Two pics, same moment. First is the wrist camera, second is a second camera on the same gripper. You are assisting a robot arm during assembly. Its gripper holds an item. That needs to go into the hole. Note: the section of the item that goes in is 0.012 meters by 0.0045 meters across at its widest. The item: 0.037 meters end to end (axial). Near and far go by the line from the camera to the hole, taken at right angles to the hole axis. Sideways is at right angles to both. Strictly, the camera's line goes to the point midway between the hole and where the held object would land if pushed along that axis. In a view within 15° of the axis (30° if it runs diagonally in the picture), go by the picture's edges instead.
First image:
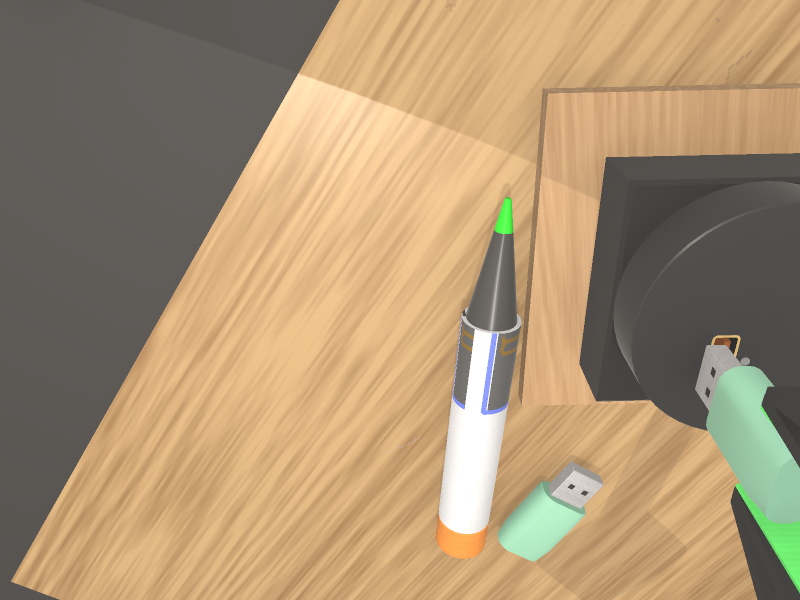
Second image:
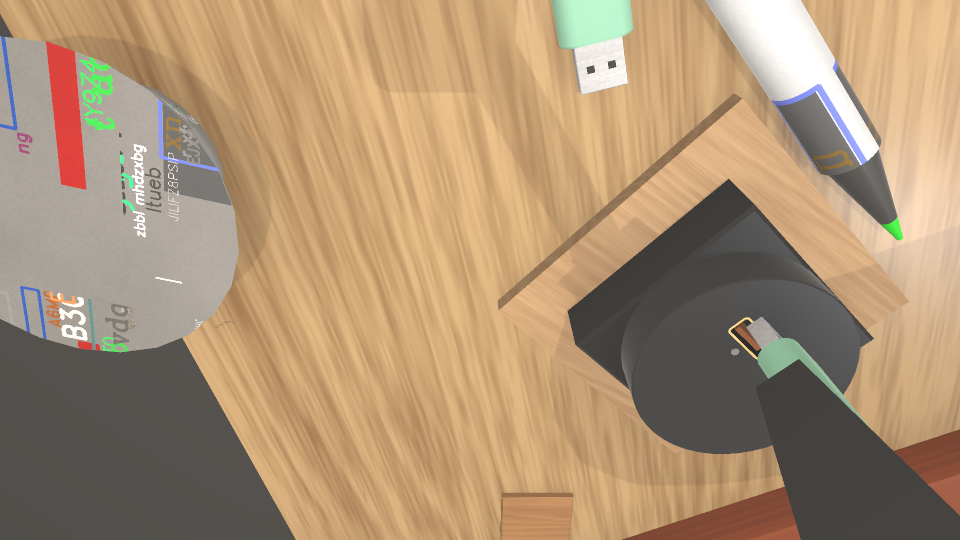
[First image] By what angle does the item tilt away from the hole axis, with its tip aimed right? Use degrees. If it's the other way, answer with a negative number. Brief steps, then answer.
Tip at (710, 367)
30 mm back along its center line: (776, 460)
If it were straight, that would be at (779, 459)
The difference has a component of 3.5 px left
At about 5.77 px/mm, that's 3.5 / 5.77 = 0.6 mm
Its tail end leans asin(0.6 / 30) = 1° that way, so its tip points right
Answer: 1
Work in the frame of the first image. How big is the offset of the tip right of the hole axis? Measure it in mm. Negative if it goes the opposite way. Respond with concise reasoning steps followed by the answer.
Tip at (710, 367), hole at (720, 361)
Gap along the axis ≈ 2.1 mm
Pushed straight in, it lands at (706, 362)
Its miss has a component of 12.1 px left
Scale that way ≈ 4.68 px/mm
Offset = 12.1 / 4.68 = 2.6 mm
Answer: -2.6
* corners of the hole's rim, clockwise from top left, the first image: (715, 337), (738, 337), (726, 384), (704, 384)
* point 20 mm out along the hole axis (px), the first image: (764, 417)
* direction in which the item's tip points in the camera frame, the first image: [0.00, -0.48, 0.88]
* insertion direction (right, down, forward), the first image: [-0.02, -0.47, 0.88]
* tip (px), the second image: (767, 335)
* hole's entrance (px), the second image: (752, 338)
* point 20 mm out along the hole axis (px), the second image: (787, 391)
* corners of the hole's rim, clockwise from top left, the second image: (729, 330), (746, 318), (775, 346), (758, 358)
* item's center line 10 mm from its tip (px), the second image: (785, 359)
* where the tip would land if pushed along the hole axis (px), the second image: (763, 330)
